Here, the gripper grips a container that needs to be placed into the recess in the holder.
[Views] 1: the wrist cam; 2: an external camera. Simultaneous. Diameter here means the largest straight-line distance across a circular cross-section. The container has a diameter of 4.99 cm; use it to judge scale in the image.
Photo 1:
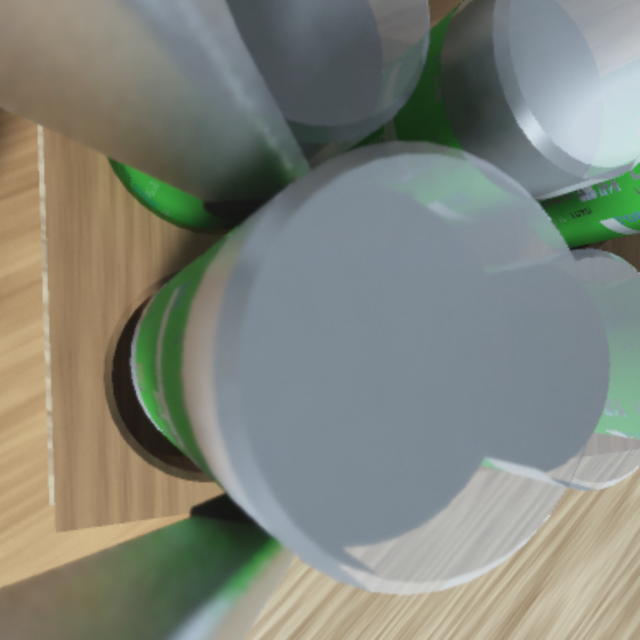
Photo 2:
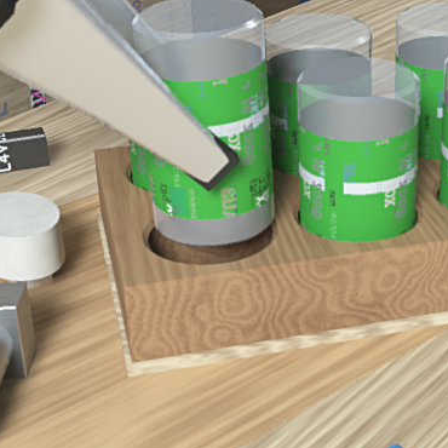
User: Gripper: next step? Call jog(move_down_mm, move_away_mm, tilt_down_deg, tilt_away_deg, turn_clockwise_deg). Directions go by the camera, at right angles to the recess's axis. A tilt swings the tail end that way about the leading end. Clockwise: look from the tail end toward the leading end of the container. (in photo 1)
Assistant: jog(4.0, -2.4, 0, 1, 0)
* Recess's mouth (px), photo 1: (218, 374)
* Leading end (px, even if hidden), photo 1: (231, 359)
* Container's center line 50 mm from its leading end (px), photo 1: (304, 362)
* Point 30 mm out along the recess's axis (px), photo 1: (254, 378)
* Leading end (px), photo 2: (215, 219)
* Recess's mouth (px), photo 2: (210, 231)
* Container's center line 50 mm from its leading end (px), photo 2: (205, 109)
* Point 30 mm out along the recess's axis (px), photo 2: (206, 165)
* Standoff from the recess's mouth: 2.9 mm
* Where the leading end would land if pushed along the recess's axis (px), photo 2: (215, 226)
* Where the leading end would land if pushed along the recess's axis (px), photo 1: (227, 359)
